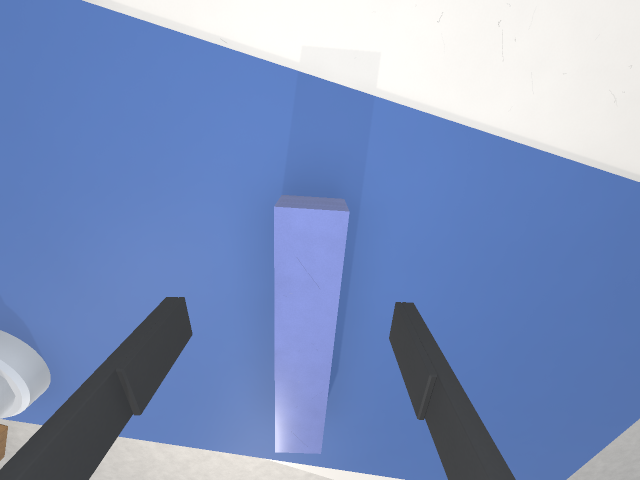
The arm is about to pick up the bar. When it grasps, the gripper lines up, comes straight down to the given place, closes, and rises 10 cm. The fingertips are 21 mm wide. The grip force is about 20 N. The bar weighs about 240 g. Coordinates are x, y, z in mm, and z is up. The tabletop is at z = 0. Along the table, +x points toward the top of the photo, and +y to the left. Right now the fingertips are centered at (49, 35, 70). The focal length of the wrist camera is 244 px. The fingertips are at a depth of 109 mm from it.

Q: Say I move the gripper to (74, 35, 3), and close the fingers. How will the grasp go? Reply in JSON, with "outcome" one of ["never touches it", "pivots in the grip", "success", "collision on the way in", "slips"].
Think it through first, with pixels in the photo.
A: Open fingertips: (231, 217) and (368, 220)
Their height above the table: 3 mm
Way in: clear.
The fingers overlap it by 27 mm from their tips.
Width at the pads: 40 mm
Once gripped, the pads press on it head-on.
Weight: about 240 g
Center of mass: (304, 344), 97 mm horizontally from the middle of where it's gripped
The pads can hold that.
Answer: {"outcome": "success"}

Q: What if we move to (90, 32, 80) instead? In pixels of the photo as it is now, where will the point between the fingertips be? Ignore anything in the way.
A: (293, 243)

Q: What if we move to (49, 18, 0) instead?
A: (325, 251)

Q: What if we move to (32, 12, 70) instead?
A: (342, 346)

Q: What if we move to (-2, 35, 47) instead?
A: (298, 361)

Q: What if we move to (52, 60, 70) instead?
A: (234, 312)

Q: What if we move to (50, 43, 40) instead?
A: (282, 280)

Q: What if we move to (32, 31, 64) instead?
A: (302, 337)

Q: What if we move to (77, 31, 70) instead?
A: (299, 263)
